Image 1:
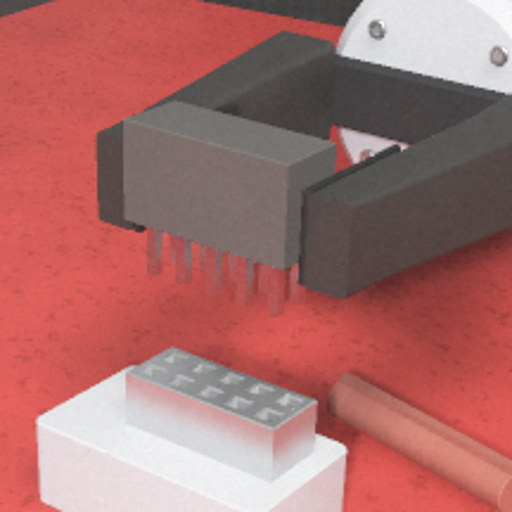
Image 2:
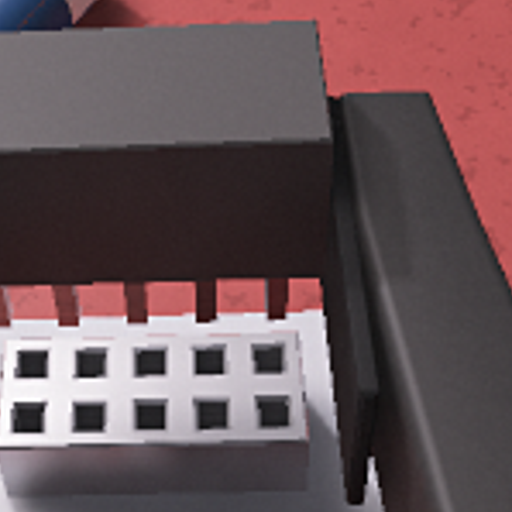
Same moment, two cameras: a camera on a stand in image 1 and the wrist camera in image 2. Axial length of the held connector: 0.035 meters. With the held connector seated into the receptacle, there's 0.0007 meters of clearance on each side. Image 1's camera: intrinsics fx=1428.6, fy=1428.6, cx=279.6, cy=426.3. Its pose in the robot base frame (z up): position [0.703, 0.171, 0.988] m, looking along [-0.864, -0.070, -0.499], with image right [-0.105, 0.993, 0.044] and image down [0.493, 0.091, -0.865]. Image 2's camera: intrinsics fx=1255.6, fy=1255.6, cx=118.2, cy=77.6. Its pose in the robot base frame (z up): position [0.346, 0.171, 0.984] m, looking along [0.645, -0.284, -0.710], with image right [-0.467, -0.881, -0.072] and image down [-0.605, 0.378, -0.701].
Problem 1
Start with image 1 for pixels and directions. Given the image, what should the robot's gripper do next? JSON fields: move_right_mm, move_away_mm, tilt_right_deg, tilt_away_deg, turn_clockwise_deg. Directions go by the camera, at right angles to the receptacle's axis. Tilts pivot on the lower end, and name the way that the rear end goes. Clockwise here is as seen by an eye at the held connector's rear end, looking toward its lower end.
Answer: {"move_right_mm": -0.4, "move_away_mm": -0.3, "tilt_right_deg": 0, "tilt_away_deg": 0, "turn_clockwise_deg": 0}
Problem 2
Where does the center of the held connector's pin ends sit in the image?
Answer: x=224, y=287
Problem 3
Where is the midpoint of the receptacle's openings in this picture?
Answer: x=220, y=385
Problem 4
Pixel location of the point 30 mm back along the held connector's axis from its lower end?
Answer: x=228, y=152
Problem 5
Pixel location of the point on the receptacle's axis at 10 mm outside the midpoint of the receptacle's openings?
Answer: x=221, y=345
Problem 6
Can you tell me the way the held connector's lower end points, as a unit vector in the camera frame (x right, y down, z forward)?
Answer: [-0.04, 0.86, 0.50]
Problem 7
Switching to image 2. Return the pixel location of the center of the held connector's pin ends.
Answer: x=138, y=287
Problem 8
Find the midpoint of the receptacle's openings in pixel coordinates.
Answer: x=150, y=387
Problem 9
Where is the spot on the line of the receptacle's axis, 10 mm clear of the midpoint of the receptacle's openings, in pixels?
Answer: x=146, y=346
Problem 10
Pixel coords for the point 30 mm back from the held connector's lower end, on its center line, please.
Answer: x=120, y=114
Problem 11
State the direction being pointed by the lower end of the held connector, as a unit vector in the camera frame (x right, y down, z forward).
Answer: [0.07, 0.70, 0.71]
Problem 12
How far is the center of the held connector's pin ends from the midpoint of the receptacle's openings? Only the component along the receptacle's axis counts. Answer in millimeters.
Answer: 23.6 mm
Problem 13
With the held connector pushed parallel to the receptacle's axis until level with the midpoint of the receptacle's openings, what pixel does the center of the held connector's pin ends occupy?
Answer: x=149, y=391
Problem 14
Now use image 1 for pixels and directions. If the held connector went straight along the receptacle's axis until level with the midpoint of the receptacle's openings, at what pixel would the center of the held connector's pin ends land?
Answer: x=222, y=384
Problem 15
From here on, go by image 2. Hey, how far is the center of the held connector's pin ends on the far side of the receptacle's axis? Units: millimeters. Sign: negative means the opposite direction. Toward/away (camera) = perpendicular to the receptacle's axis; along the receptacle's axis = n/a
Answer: -0.5
